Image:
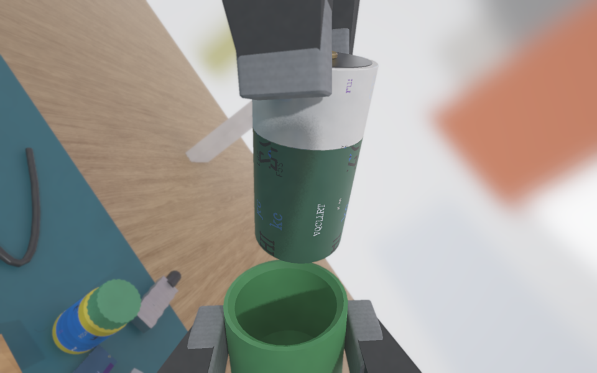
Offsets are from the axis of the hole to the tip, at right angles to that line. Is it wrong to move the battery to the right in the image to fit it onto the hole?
Yes
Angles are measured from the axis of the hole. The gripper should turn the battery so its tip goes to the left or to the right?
So the tip goes to the right.
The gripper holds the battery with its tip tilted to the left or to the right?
The tip is tilted to the left.
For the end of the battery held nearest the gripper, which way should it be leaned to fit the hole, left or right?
left
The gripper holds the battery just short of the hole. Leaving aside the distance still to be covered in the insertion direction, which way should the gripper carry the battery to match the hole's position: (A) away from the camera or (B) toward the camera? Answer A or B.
B
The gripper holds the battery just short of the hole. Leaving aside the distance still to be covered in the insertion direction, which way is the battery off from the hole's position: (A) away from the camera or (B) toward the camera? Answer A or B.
A
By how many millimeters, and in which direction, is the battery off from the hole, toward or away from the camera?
20 mm away from the camera
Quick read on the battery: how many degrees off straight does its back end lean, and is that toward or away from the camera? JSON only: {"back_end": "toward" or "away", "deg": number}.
{"back_end": "toward", "deg": 13}
